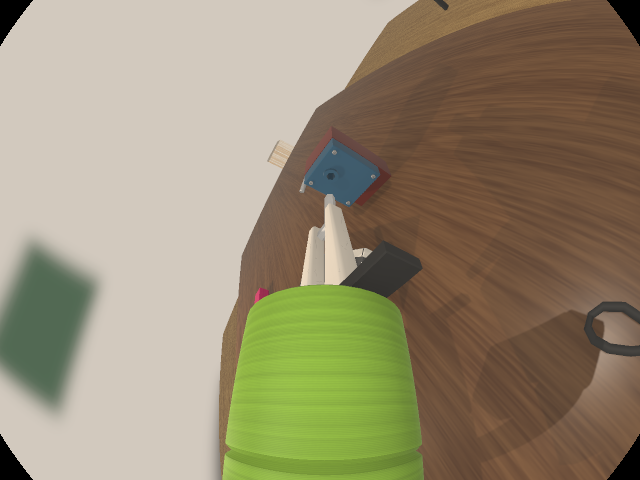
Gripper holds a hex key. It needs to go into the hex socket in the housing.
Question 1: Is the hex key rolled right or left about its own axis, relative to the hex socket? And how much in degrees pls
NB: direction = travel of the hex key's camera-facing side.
Can't tell exactly from this view: probably between 31° left and 1° right. A closer look or another angle would help.

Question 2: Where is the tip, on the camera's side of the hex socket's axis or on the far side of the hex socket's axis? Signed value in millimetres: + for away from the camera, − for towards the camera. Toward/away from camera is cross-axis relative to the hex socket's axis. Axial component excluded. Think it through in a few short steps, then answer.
Tip at x=329, y=197, hex socket at x=330, y=176
Gap along the axis ≈ 39.8 mm
Pushed straight in, it lands at x=329, y=173
Its miss has a component of 3.2 px towards the camera
Scale that way ≈ 0.85 px/mm
Offset = 3.2 / 0.85 = 3.8 mm
=> -3.8

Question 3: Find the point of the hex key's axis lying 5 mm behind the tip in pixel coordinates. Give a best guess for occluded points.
x=329, y=200

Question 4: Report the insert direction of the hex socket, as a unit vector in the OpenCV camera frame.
[0.02, -0.74, 0.67]

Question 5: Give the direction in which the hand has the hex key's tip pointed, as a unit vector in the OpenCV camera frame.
[0.01, -0.66, 0.75]

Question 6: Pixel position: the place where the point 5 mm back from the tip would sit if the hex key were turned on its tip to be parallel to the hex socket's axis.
x=329, y=201
